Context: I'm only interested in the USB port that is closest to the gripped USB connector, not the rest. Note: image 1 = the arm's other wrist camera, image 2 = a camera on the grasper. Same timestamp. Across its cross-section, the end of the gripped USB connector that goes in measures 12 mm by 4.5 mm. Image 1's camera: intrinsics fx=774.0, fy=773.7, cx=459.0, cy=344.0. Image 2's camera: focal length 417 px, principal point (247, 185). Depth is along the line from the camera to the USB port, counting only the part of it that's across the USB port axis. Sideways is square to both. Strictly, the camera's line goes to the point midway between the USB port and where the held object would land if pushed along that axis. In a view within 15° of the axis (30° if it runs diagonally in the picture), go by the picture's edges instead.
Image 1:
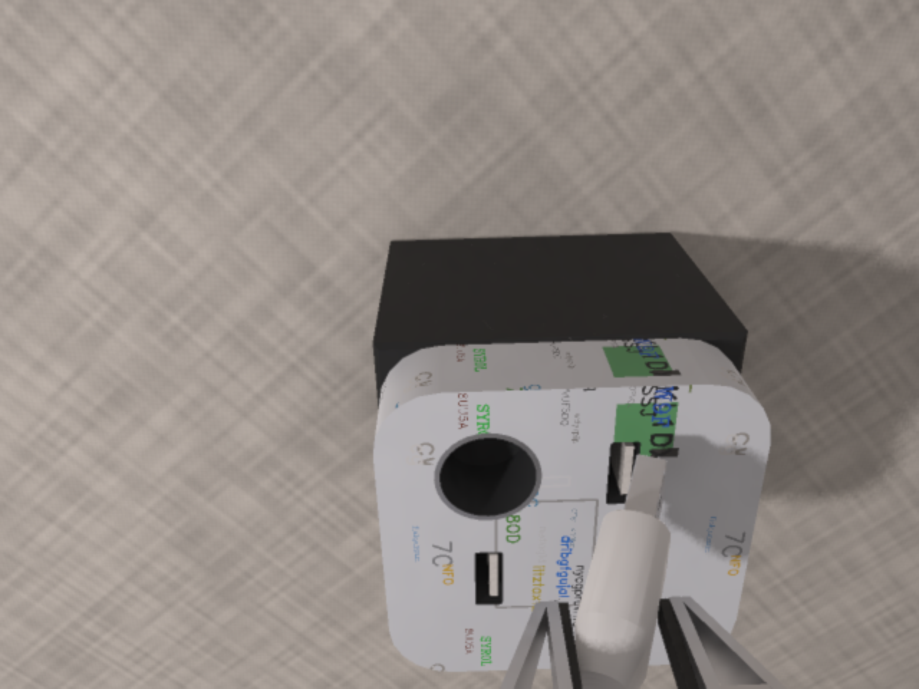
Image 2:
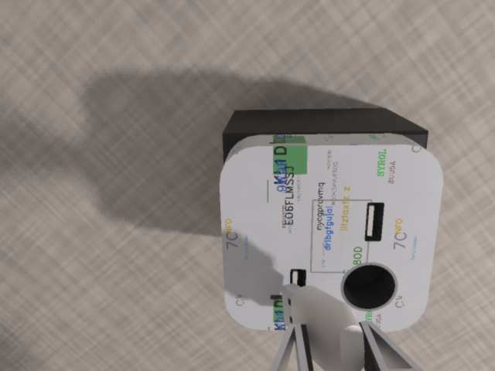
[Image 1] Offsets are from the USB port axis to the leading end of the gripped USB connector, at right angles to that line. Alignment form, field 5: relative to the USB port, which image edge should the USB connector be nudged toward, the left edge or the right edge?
Left edge
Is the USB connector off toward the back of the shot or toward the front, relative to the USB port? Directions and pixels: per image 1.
Toward the front
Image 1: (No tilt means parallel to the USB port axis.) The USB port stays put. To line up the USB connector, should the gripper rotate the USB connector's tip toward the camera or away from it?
Rotate the tip 7° away from the camera.
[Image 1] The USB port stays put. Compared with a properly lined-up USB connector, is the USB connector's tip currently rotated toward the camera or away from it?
The tip is rotated 7° toward the camera.
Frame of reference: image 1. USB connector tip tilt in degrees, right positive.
26
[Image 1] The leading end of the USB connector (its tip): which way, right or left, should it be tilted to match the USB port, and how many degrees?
Left, 26°
